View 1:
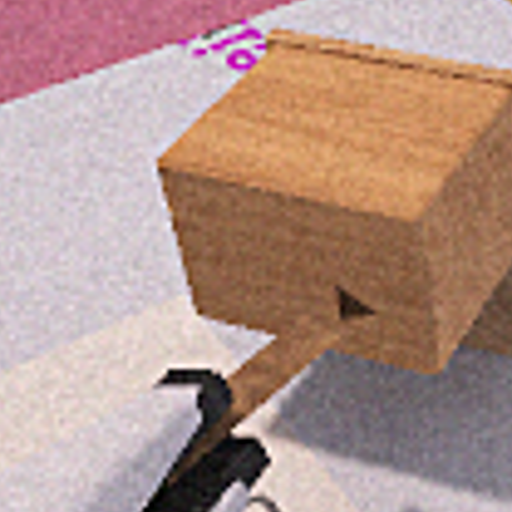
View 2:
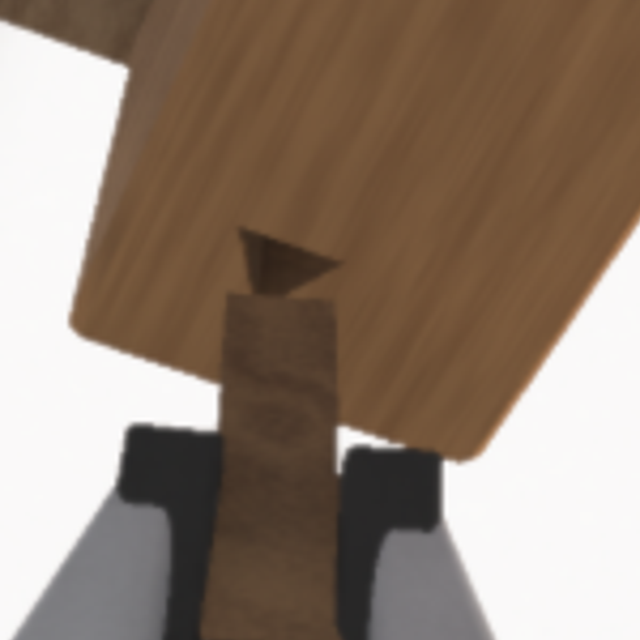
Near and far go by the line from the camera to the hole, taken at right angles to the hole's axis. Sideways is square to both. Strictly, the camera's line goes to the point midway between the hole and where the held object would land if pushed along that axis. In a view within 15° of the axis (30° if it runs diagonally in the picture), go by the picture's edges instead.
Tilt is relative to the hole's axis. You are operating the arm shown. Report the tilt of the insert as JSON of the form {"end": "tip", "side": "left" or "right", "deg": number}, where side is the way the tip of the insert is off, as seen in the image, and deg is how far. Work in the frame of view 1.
{"end": "tip", "side": "right", "deg": 11}
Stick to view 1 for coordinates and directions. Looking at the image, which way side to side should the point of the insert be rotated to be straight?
Left
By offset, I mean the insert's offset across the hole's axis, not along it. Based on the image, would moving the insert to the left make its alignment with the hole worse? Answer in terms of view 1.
Yes
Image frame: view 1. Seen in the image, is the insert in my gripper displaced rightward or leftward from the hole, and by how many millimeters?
Leftward, 1.5 mm
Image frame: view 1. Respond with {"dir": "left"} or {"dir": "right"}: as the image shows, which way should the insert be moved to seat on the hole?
{"dir": "right"}
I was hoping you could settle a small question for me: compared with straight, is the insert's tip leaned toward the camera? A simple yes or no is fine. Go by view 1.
Yes
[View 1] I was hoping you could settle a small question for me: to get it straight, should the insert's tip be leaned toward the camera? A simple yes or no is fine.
No
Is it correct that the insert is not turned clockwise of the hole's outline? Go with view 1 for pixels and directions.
Yes
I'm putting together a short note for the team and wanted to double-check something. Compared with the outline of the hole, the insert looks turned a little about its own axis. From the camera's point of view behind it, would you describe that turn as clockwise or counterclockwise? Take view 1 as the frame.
Counterclockwise
